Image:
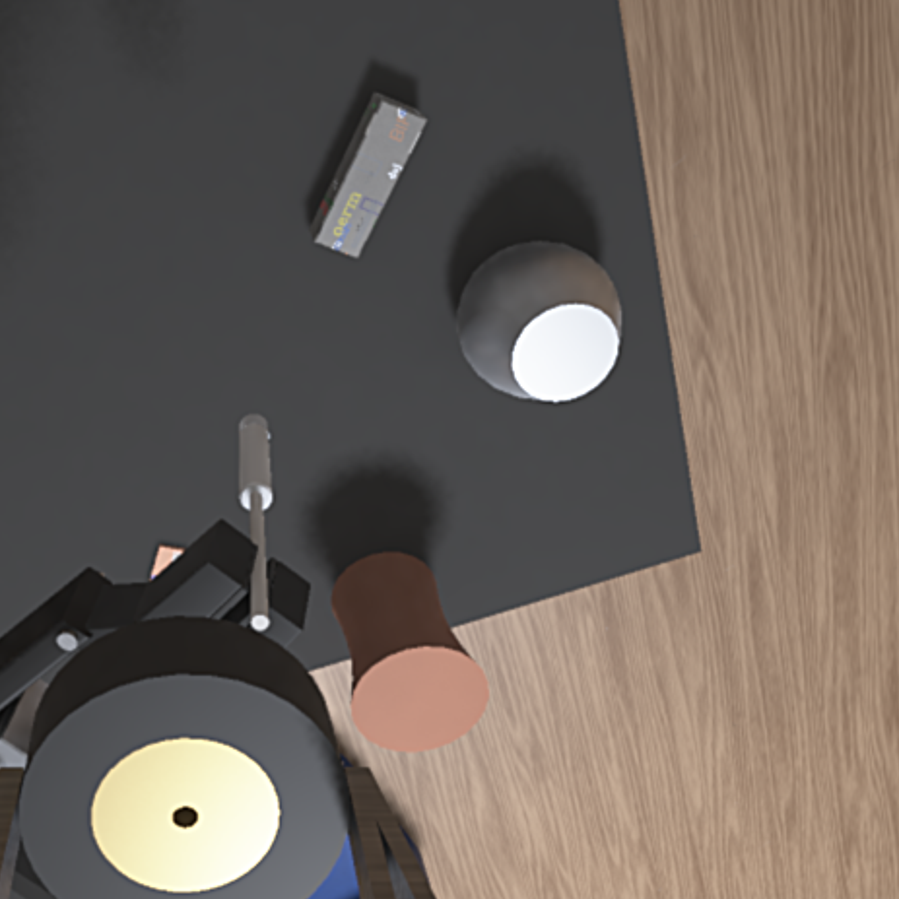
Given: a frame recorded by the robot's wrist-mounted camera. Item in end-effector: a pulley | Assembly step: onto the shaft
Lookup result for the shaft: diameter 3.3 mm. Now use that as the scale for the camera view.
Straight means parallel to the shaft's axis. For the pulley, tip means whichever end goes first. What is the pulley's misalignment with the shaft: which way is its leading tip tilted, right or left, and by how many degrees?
Left, 4.4 degrees
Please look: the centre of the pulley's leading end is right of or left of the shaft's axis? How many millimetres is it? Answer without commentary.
13 mm left
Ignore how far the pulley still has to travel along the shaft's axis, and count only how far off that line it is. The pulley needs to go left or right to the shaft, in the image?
Right
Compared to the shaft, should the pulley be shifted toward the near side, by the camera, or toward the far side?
Toward the far side, 12 mm.
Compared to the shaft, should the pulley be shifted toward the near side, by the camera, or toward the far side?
Toward the far side, 12 mm.
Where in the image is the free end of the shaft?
[260, 622]
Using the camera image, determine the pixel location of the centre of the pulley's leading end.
[182, 745]
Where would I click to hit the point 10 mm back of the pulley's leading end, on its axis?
[184, 789]
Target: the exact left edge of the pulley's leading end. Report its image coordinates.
[31, 747]
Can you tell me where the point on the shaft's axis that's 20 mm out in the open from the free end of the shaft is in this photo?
[261, 679]
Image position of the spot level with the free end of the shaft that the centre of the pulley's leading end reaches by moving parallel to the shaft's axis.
[196, 568]
